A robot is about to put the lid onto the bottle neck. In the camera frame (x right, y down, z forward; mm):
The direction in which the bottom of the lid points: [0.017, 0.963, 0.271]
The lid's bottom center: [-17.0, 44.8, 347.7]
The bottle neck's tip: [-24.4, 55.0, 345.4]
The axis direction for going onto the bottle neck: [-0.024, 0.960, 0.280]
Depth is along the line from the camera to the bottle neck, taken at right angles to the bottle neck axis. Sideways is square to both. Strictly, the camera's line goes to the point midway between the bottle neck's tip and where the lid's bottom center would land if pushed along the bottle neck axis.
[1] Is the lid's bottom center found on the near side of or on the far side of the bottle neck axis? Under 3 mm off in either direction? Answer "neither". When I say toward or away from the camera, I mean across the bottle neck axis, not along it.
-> far side
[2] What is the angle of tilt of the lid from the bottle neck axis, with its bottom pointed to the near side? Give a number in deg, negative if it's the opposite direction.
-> 1
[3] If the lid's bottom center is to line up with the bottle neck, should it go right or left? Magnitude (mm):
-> left, 7.5 mm
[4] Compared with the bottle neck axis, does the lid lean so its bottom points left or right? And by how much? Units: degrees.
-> right, 2 degrees
